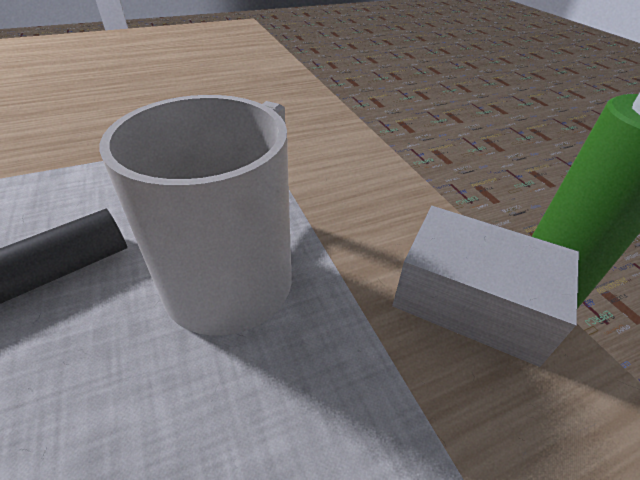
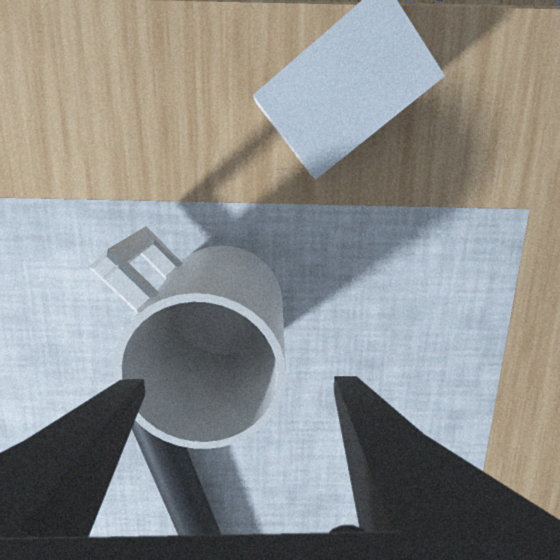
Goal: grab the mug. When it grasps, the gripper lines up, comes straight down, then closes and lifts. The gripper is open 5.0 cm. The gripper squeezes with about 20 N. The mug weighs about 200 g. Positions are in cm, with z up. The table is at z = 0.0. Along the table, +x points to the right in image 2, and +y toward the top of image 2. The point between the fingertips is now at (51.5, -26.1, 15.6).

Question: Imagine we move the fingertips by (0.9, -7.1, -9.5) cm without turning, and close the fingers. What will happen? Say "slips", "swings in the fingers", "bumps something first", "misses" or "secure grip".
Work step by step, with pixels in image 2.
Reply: Open fingertips: (226, 416) and (323, 414)
Their height above the table: 6.1 cm
Way in: a finger hits the mug at (206, 448).
Answer: bumps something first
